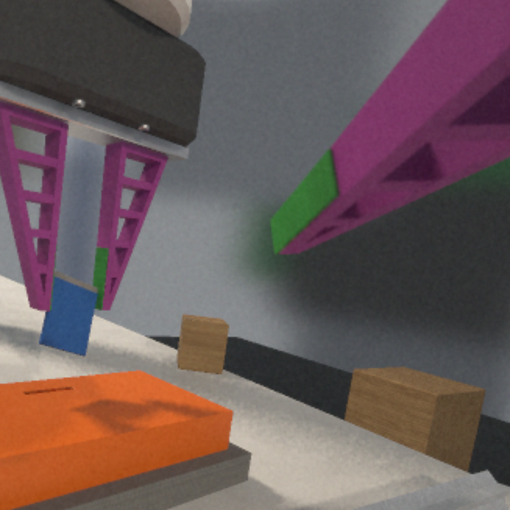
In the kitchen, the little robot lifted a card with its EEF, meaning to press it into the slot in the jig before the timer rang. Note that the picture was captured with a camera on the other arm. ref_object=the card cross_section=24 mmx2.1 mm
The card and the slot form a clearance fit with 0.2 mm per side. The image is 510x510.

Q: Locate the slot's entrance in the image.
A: (50, 390)

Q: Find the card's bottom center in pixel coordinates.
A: (62, 350)

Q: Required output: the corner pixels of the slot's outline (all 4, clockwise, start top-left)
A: (23, 392), (72, 386), (74, 388), (26, 394)

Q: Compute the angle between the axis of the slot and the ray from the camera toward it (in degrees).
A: 72°

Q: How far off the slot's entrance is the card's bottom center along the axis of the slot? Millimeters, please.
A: 19.7 mm

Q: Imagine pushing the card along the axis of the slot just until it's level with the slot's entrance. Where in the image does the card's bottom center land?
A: (58, 394)

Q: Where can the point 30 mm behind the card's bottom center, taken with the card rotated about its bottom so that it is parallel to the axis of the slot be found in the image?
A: (69, 281)

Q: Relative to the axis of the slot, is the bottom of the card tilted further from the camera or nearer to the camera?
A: nearer

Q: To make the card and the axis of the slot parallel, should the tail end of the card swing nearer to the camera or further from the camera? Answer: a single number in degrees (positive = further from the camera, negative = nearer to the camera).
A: -19

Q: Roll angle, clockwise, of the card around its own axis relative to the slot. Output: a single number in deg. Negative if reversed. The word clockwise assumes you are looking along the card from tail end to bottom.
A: -4

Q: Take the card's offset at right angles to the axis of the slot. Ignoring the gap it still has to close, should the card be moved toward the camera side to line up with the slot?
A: No

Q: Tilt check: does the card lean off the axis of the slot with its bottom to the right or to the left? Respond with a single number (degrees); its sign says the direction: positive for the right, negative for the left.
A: -6

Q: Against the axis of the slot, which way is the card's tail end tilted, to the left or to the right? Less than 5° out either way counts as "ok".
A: right

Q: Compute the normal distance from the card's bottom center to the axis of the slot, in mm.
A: 5.9 mm
